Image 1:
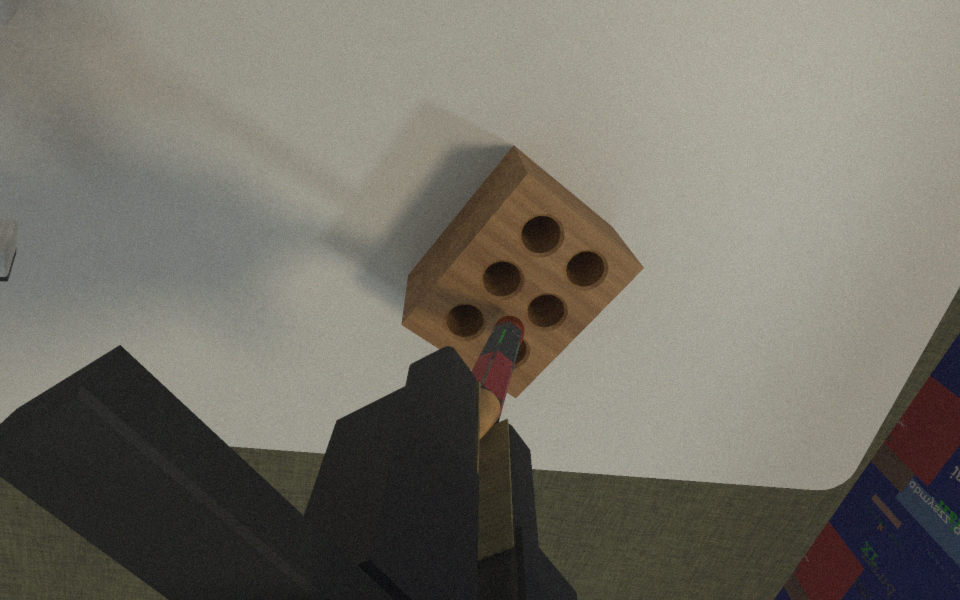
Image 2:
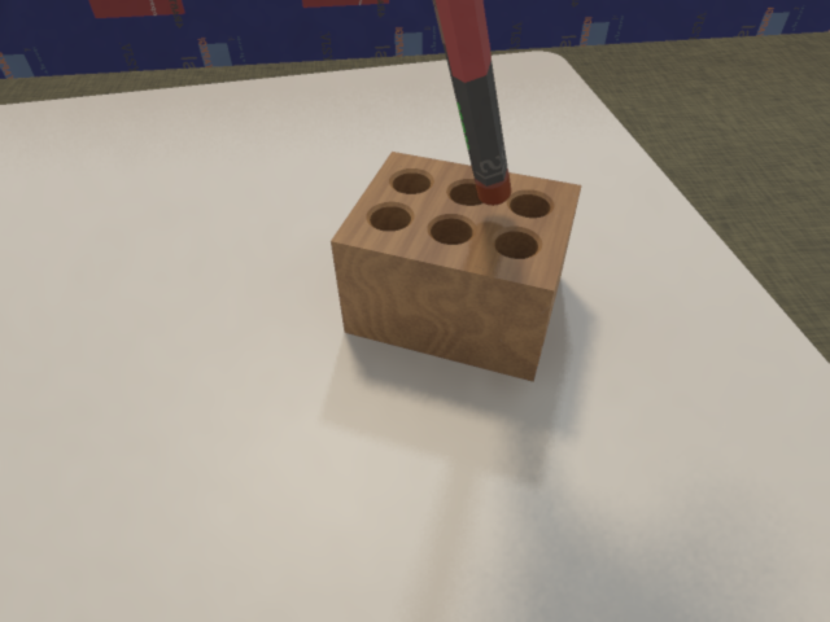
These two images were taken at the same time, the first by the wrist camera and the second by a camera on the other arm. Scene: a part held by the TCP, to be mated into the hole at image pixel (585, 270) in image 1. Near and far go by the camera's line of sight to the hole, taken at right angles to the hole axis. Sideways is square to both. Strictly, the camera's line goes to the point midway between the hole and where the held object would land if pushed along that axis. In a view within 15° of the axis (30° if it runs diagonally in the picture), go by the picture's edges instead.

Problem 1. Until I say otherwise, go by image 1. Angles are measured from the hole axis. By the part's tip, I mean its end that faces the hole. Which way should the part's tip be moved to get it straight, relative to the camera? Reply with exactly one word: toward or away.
toward
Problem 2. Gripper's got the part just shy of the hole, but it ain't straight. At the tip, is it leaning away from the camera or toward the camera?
Away
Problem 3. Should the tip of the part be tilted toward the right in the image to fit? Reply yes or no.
no
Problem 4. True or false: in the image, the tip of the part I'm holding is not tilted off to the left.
True
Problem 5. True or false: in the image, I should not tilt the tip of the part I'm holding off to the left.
False
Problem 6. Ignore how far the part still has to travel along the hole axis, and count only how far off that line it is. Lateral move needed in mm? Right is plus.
32.3 mm
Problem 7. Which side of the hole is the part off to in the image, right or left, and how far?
Left, 32.3 mm
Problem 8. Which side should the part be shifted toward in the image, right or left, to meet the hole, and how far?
Right, 32.3 mm
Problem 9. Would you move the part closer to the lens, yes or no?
Yes
